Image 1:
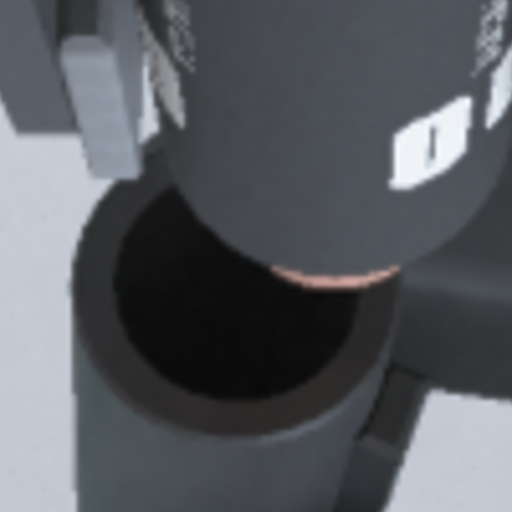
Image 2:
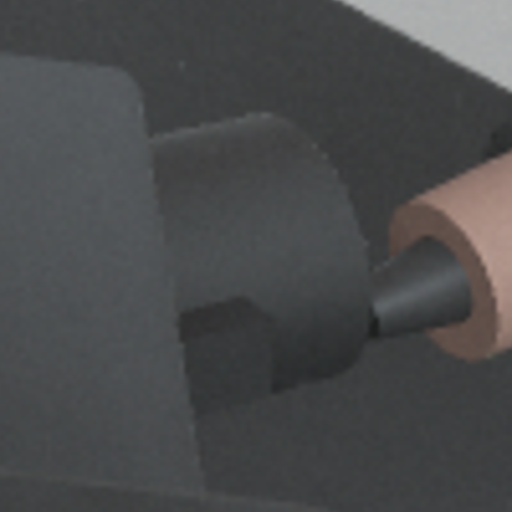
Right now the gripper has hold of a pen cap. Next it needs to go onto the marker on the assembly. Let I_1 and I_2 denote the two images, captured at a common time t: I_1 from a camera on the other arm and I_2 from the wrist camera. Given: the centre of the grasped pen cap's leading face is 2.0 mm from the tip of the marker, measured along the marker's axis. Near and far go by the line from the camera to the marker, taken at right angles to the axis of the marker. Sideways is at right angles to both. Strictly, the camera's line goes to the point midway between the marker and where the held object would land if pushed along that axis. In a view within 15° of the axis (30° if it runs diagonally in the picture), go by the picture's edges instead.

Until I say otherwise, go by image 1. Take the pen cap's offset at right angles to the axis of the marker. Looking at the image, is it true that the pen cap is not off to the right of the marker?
Yes
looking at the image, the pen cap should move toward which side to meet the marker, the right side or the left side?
the right side
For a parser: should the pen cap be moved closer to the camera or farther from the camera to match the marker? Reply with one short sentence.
It should be moved farther from the camera.
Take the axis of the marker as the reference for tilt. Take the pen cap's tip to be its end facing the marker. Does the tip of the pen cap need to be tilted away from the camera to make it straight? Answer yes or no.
no
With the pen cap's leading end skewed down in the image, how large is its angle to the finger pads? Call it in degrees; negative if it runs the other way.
0.0
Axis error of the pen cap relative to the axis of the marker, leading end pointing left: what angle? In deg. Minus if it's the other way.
-4.6
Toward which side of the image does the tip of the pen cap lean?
Right
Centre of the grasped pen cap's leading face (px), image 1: (237, 283)
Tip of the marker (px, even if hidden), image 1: (335, 223)
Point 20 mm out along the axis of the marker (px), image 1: (335, 331)
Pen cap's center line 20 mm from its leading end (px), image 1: (220, 409)
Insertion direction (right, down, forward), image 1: [0.00, -0.32, -0.95]
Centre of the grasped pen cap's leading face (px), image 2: (295, 241)
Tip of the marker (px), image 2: (361, 314)
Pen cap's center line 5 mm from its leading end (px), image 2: (227, 259)
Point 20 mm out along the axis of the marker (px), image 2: (85, 432)
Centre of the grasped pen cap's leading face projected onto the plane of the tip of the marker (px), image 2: (321, 231)
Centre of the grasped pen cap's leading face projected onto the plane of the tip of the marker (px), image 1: (235, 271)
